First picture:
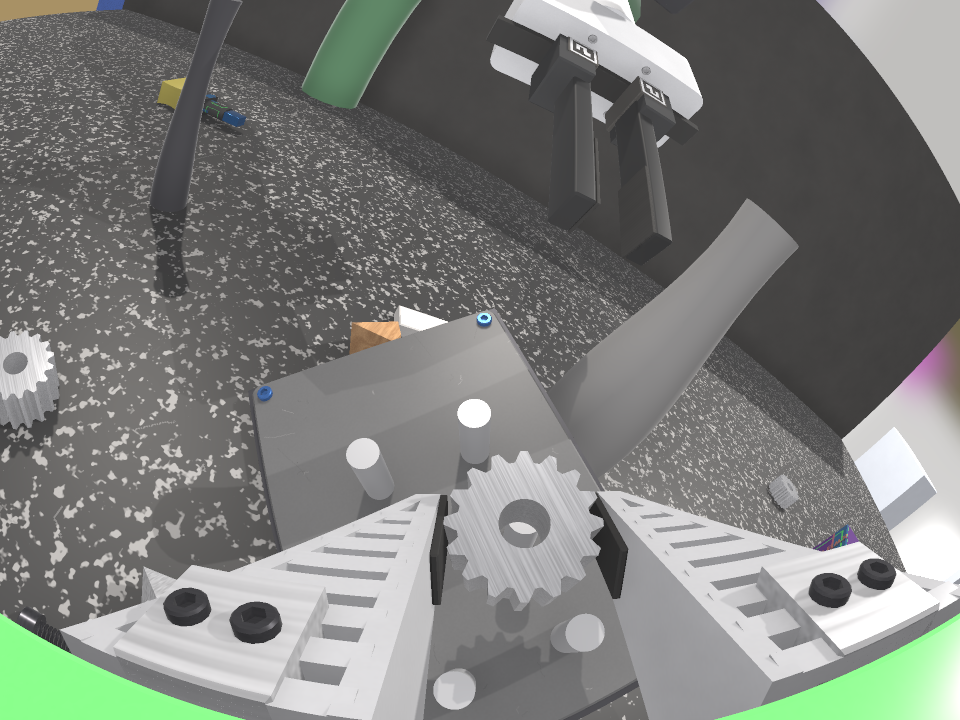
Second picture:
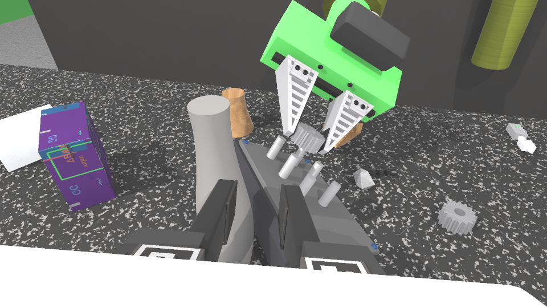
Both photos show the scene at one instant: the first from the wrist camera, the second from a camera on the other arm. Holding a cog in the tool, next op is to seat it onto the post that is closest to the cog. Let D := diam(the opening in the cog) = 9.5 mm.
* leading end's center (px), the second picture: [303, 144]
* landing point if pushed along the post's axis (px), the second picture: [297, 153]
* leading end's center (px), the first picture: [518, 543]
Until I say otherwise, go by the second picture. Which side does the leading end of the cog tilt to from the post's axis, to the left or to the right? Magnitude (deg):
0.0°
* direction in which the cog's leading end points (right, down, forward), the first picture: [0.00, 0.60, 0.80]
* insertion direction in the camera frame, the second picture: [-0.50, 0.79, 0.35]
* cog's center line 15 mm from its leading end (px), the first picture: [524, 523]
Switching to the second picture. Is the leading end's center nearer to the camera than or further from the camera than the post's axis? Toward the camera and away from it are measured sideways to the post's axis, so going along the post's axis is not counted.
further
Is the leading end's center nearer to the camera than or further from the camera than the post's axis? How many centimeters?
further, 0.95 cm
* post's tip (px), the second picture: [295, 155]
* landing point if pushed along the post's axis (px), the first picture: [515, 553]
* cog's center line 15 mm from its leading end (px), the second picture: [311, 131]
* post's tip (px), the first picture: [525, 516]
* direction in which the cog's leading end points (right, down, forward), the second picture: [-0.50, 0.79, 0.35]
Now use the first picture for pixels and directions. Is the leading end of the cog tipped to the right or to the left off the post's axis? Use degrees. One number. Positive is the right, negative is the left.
0.0
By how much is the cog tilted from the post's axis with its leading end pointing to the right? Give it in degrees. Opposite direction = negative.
0.0
